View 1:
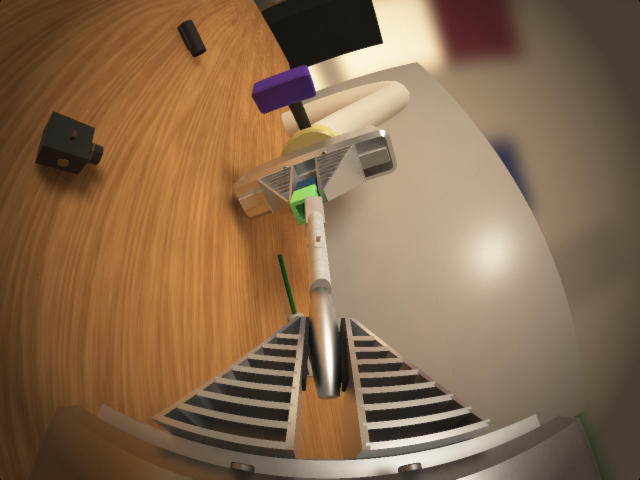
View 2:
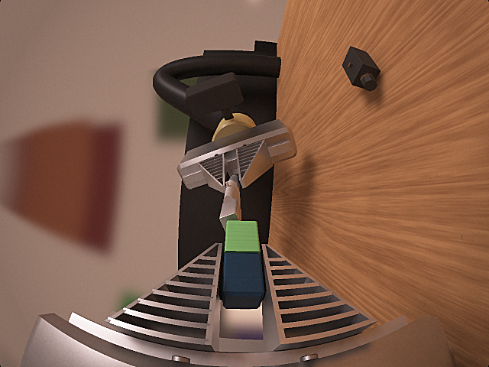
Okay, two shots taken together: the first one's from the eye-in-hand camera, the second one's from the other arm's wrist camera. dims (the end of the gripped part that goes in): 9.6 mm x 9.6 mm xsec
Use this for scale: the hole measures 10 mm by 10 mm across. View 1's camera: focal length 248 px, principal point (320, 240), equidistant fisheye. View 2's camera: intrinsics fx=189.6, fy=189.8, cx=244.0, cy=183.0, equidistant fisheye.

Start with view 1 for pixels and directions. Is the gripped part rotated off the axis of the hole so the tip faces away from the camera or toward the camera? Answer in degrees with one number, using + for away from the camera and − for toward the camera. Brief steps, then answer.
Tip at (313, 203)
50 mm back along its center line: (318, 274)
If it were straight, that would be at (308, 252)
The difference has a component of 23.3 px away from the camera
At about 2.01 px/mm, that's 23.3 / 2.01 = 11.6 mm
Its back end leans asin(11.6 / 50) = 13° that way, so its tip points toward the camera
=> -13

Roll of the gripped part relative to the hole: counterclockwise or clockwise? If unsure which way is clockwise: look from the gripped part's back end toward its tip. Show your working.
Across its tip, its midline runs from (305, 203) to (321, 203)
Matched to the hole, that would run from (305, 205) to (320, 200)
So it's rolled about 22° clockwise
=> clockwise

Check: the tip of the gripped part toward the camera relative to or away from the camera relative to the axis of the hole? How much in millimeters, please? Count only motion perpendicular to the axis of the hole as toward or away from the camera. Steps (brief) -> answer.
View 1: tip at (313, 203), hole at (306, 210)
View 2: tip at (230, 223), hole at (241, 231)
Let g be the gap along the axis, d the offset away from view 1's camera, and s the offset to the right in view 1
s ≈ 3.4 mm
In view 1 it looks -4.9 mm out along the axis: 0.41 g + 0.91 d - 0.03 s = -4.9
In view 2 it looks 4.4 mm out along the axis: 0.7 g - 0.64 d - 0.31 s = 4.4
Solving: g = 2.1 mm, d = -6.2 mm
=> toward, 6.2 mm

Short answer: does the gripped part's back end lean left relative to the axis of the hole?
no

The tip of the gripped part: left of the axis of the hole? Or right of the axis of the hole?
right

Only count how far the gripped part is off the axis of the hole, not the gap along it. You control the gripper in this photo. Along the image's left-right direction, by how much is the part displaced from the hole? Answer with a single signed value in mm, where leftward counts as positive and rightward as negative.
-3.4 mm
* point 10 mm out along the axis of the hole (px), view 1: (304, 218)
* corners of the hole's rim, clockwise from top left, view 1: (294, 206), (311, 200), (317, 215), (301, 220)
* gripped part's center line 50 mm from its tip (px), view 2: (233, 193)
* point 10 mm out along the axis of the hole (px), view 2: (241, 219)
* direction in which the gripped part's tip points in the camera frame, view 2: [0.02, 0.26, -0.97]
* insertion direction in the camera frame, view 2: [0.02, 0.50, -0.86]
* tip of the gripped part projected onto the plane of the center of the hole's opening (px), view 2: (230, 225)
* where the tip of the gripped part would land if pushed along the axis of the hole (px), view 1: (313, 201)
